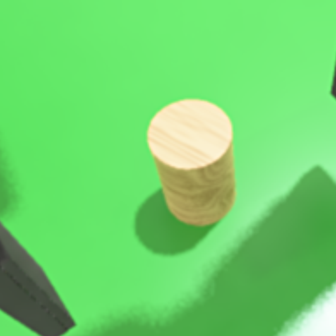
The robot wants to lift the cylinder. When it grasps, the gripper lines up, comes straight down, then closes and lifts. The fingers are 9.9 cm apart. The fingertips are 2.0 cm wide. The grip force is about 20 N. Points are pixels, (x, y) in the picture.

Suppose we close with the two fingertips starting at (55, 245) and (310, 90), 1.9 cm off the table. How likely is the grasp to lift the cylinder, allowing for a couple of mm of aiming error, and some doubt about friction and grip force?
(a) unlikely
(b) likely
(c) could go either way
b
